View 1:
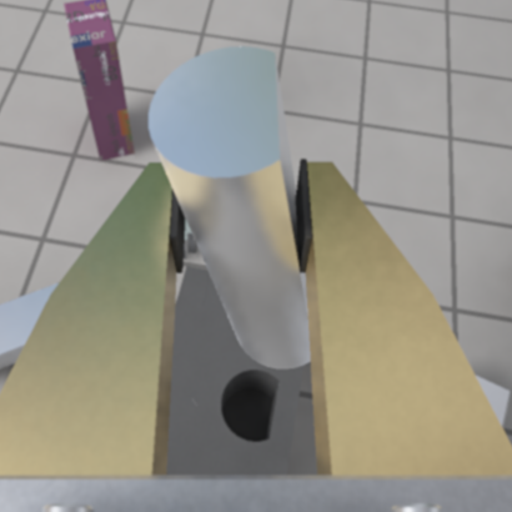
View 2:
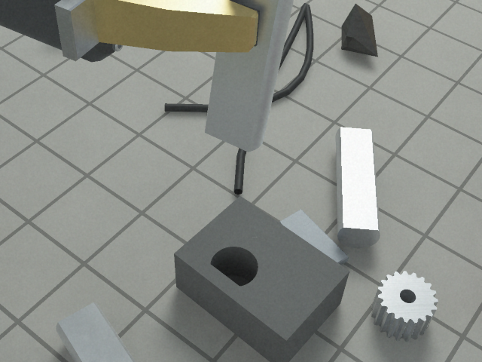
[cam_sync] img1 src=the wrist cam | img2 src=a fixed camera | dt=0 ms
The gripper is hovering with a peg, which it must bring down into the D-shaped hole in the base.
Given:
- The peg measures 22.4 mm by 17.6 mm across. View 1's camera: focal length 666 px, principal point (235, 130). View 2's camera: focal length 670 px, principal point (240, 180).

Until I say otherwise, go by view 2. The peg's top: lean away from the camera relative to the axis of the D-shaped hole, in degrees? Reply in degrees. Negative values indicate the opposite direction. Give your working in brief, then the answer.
If it were straight, the peg would be seen about 45° from end-on
It's seen about 54° from end-on
Its top leans 54 - 45 = 9° further from the camera, so its lower end points nearer to the camera
So: 9
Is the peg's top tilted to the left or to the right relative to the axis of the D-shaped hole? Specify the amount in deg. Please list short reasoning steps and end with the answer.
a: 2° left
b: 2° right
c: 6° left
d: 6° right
Lower end at (234, 134)
50 mm back along its center line: (256, 12)
If it were straight, that would be at (238, 23)
The difference has a component of 17.3 px to the right
At about 3.09 px/mm, that's 17.3 / 3.09 = 5.6 mm
Its top leans asin(5.6 / 50) = 6° that way, so its lower end points to the left
So: d
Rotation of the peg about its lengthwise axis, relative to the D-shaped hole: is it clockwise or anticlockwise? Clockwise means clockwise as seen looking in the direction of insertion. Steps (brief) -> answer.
Across its lower end, its midline runs from (208, 122) to (260, 145)
Matched to the D-shaped hole, that would run from (212, 120) to (257, 148)
So it's rolled about 12° anticlockwise
So: anticlockwise
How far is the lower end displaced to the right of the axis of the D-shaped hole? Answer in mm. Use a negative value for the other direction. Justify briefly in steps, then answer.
Lower end at (234, 134), D-shaped hole at (234, 266)
Gap along the axis ≈ 88.3 mm
Pushed straight in, it lands at (229, 266)
Its miss has a component of 4.9 px to the left
Scale that way ≈ 2.11 px/mm
Offset = 4.9 / 2.11 = 2.3 mm
So: -2.3
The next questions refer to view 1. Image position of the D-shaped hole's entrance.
(255, 404)
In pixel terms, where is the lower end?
(283, 318)
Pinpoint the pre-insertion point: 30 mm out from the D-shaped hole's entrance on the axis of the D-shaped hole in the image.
(260, 380)
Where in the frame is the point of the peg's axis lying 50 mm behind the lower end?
(254, 203)
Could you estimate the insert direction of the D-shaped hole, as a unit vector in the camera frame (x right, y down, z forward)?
[-0.03, 0.58, 0.81]
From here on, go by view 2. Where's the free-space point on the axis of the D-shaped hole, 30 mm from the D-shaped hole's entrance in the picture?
(236, 228)
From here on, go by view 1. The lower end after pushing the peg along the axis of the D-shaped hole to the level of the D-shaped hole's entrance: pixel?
(258, 411)
